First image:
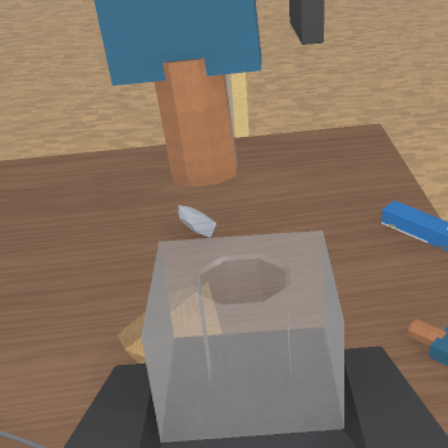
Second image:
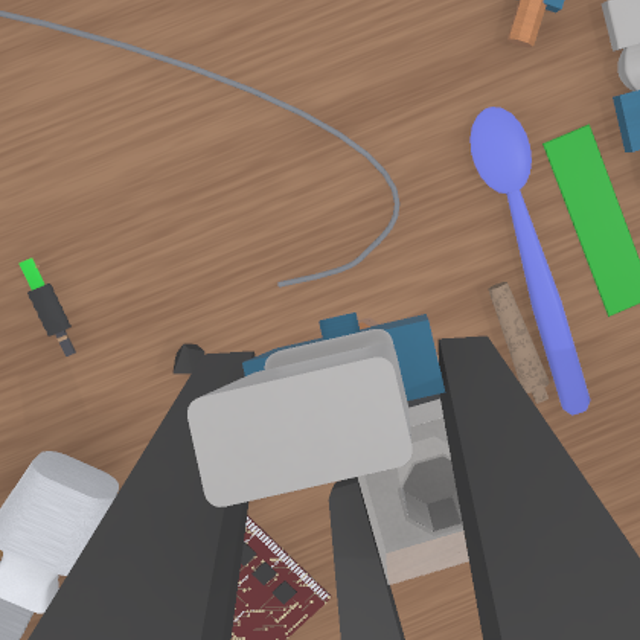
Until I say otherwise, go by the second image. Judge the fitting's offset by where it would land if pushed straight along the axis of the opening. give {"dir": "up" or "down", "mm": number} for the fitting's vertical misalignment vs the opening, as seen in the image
{"dir": "up", "mm": 28.7}

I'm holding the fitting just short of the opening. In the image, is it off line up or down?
up

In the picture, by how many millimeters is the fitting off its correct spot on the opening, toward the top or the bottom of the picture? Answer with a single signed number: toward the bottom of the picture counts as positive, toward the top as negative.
-28.7 mm

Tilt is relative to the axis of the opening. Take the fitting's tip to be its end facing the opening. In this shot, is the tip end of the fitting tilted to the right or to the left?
It's tilted to the right.

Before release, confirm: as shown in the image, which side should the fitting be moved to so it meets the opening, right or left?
Right

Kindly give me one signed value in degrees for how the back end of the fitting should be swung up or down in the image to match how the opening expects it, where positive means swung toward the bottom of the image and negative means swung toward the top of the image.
+1.9°

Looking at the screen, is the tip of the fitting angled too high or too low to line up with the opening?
Too low

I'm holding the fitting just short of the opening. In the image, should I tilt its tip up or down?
Up
